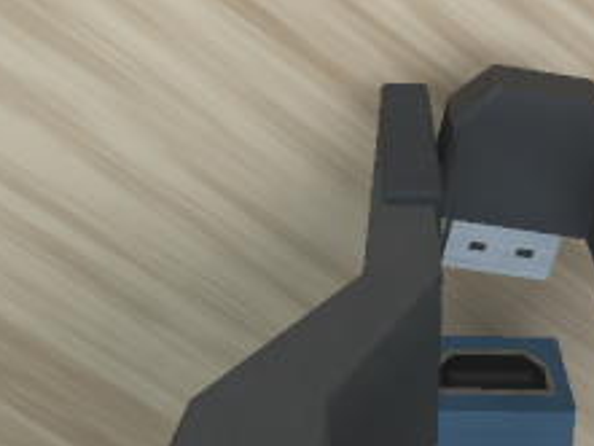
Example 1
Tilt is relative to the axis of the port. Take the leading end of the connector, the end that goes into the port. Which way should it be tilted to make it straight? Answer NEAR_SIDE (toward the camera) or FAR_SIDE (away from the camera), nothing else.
NEAR_SIDE

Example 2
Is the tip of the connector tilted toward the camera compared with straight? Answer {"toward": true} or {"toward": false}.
{"toward": false}

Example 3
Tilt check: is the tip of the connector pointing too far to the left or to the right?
left

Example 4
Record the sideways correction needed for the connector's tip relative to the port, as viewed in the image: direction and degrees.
Right, 11°

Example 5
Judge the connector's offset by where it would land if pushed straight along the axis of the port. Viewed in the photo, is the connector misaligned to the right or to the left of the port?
Left
